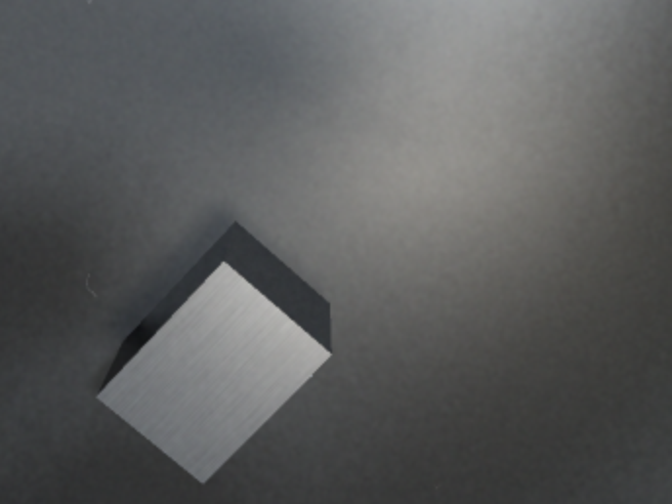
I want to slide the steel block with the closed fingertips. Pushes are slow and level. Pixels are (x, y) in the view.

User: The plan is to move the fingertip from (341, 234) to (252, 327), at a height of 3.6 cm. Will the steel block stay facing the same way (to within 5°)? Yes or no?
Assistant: Yes
